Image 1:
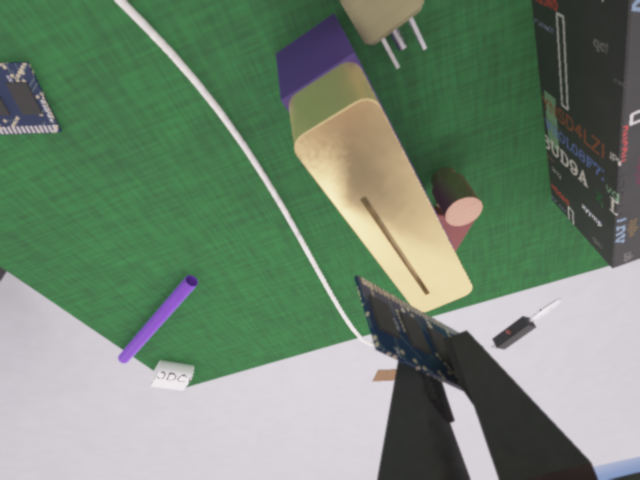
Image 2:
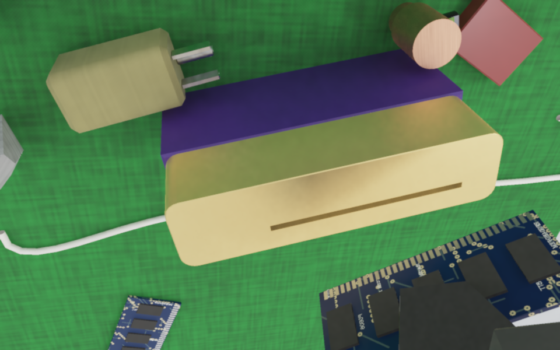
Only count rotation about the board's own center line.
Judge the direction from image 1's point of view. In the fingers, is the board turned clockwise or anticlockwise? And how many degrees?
20.9 deg anticlockwise

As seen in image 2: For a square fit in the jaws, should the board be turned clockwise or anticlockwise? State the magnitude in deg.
20.9 deg clockwise

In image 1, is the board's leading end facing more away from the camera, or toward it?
Away

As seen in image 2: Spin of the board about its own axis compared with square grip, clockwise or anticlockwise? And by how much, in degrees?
20.9 deg anticlockwise

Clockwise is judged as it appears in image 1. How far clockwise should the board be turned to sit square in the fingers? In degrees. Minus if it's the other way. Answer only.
+20.9
